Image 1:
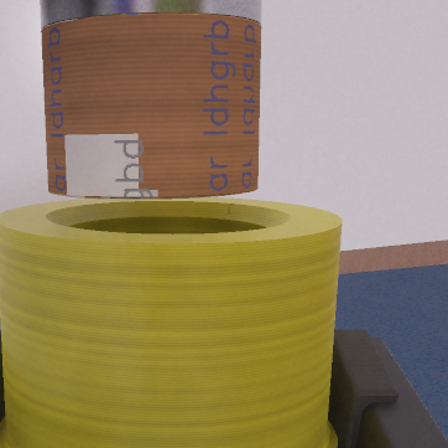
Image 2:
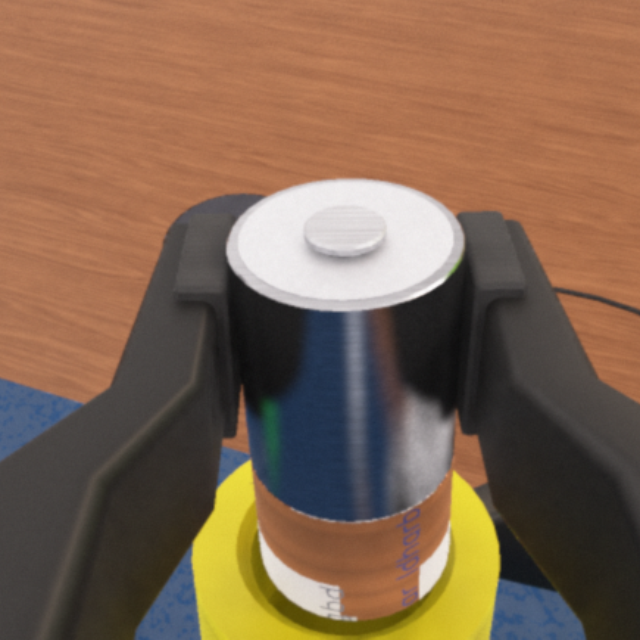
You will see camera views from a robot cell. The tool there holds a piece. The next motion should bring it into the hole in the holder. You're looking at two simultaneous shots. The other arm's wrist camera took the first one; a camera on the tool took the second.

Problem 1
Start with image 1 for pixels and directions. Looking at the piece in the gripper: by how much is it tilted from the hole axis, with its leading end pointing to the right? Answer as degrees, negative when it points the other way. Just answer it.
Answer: 1

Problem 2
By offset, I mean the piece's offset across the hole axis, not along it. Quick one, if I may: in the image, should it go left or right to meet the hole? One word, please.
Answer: right

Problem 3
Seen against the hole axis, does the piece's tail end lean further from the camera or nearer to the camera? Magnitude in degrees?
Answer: 2° further

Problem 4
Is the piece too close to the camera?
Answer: Yes.

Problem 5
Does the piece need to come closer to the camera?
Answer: No.
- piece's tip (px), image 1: [152, 191]
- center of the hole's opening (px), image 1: [167, 215]
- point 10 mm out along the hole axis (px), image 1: [168, 133]
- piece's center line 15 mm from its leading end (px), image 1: [151, 64]
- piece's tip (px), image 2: [354, 538]
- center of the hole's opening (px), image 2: [345, 541]
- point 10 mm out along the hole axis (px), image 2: [346, 492]
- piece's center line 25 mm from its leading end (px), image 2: [350, 405]
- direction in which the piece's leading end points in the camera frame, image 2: [0.04, 0.84, 0.55]
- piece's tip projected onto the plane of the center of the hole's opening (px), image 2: [354, 553]
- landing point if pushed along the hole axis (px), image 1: [152, 216]
